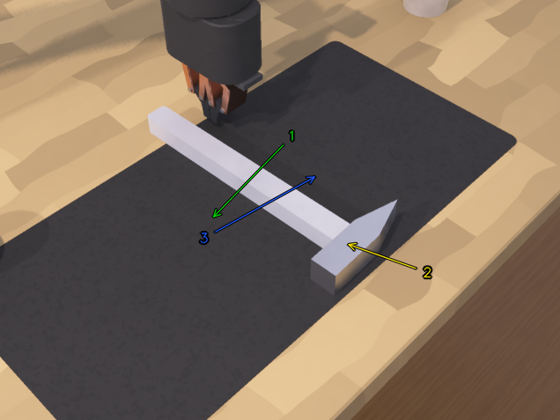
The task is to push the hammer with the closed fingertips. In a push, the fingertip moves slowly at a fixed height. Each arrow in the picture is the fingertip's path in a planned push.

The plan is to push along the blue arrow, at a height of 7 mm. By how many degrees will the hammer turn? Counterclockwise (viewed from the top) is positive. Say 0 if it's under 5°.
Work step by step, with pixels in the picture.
The push goes from [214, 232] to [314, 177].
In the picture, it goes mostly right.
The center of mass is at [337, 237]. Projected to the push's height, it's at [336, 241].
The push's line passes above the center of mass.
Pushing right, above the center of mass, turns it clockwise.
Answer: -45
